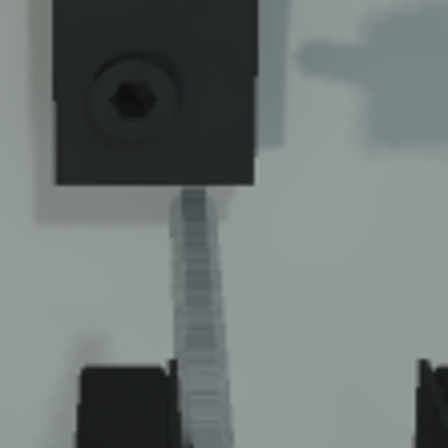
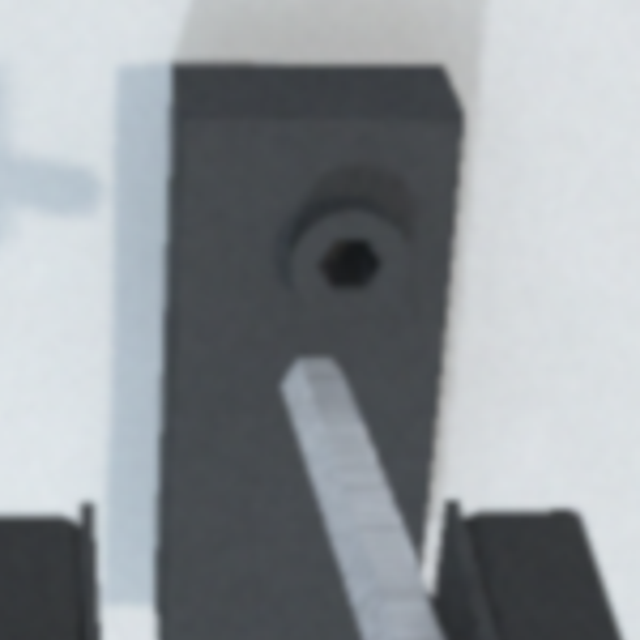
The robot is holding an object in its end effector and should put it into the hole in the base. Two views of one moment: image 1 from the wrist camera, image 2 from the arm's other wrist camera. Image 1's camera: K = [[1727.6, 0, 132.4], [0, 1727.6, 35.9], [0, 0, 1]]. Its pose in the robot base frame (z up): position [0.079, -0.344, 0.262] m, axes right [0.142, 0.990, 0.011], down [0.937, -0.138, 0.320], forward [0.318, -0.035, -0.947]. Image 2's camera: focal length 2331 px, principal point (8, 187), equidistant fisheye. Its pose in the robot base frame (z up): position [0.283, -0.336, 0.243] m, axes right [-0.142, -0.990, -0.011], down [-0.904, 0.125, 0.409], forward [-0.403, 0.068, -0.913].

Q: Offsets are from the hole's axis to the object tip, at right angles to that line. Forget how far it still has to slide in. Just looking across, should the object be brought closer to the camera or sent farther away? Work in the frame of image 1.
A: closer
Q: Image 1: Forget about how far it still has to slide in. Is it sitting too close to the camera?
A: No
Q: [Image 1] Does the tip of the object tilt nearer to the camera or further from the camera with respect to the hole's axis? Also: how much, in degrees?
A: Nearer, 9°
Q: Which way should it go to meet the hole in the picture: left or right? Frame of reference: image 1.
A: Left
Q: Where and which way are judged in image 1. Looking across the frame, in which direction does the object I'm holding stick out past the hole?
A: To the right.
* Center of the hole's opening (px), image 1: (133, 101)
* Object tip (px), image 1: (192, 203)
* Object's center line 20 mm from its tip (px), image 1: (197, 292)
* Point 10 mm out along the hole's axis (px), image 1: (134, 125)
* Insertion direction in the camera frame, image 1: [-0.01, -0.32, 0.95]
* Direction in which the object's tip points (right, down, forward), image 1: [0.00, -0.46, 0.89]
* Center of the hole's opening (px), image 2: (350, 265)
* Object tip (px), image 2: (313, 383)
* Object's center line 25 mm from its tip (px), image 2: (350, 484)
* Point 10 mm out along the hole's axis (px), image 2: (361, 307)
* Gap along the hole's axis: 31 mm
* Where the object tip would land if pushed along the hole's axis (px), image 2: (282, 242)
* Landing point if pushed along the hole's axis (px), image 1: (183, 118)
